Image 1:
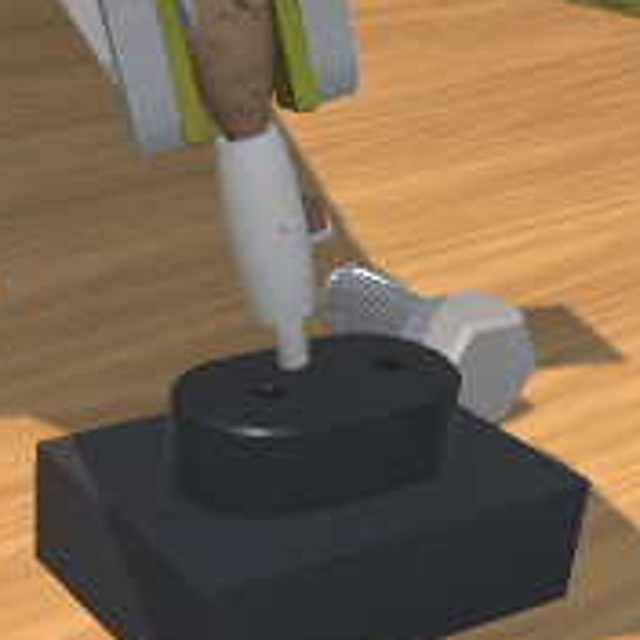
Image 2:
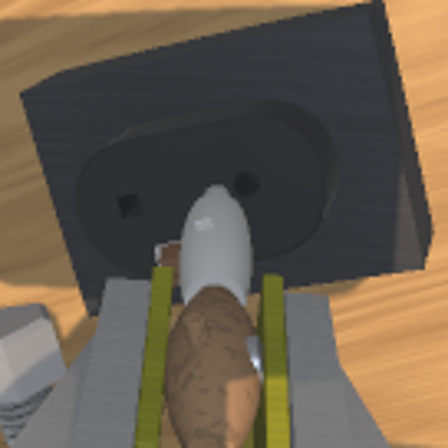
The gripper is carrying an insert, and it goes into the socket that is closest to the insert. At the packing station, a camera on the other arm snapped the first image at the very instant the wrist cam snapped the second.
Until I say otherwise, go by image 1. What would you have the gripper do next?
Tilt the insert's back end 17° right, pivoting on its tip. Move the insert 2.7 mm left and 2.2 mm to the near side. Then push it straight in.
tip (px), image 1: [294, 363]
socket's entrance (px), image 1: [268, 393]
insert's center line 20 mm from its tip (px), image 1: [260, 202]
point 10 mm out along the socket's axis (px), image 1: [276, 314]
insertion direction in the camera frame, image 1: [-0.02, 0.87, 0.49]
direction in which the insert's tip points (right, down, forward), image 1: [0.26, 0.87, 0.41]
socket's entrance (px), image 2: [246, 185]
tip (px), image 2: [217, 196]
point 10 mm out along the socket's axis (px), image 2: [227, 207]
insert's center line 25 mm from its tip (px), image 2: [214, 288]
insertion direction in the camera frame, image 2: [0.28, -0.40, 0.87]
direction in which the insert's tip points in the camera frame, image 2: [0.03, -0.53, 0.85]
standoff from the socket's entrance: 3.2 mm
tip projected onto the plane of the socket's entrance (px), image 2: [223, 189]
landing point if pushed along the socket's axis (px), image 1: [292, 387]
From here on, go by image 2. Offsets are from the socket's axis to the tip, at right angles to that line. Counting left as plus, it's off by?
3.3 mm
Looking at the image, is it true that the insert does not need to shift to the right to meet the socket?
No
